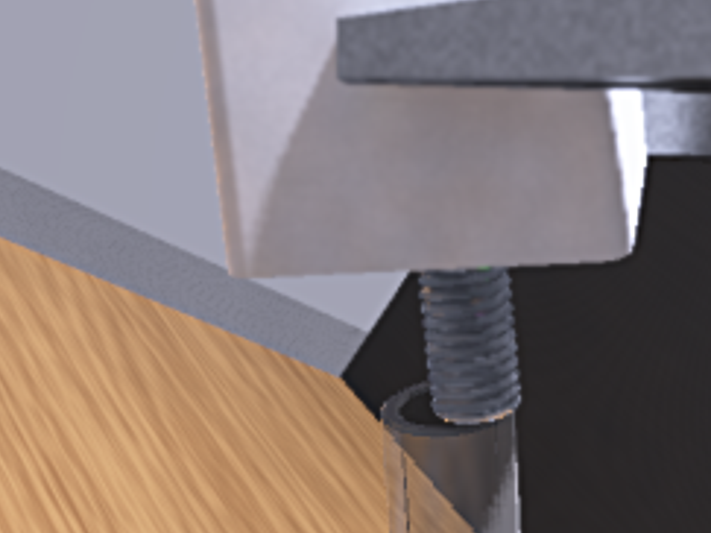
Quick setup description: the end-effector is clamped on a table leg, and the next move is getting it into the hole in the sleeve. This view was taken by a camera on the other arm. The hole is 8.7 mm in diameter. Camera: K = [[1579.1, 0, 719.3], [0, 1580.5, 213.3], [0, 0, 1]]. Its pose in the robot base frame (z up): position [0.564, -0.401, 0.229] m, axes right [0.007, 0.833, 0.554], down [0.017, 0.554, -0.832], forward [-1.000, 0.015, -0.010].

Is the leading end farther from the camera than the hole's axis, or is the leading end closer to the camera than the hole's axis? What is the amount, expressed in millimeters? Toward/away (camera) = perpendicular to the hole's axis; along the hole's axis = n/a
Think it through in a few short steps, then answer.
Leading end at [477, 405], hole at [447, 404]
Gap along the axis ≈ 1.3 mm
Pushed straight in, it lands at [477, 418]
Its miss has a component of 17.1 px closer to the camera
Scale that way ≈ 4.68 px/mm
Offset = 17.1 / 4.68 = 3.7 mm
Answer: closer, 3.7 mm

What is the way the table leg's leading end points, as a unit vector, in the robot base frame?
[-0.28, 0.57, -0.77]

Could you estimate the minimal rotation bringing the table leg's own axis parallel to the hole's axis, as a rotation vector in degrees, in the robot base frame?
[-3, 0, 1]

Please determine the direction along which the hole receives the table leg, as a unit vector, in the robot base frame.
[-0.29, 0.53, -0.80]

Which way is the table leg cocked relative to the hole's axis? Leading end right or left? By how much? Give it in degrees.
right, 3°

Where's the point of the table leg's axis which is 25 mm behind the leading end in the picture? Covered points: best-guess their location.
[448, 132]

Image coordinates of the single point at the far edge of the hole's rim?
[446, 384]

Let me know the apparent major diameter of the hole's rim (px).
97 px

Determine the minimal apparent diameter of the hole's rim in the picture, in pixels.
39 px

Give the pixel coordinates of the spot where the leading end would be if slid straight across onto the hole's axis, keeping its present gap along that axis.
[446, 391]
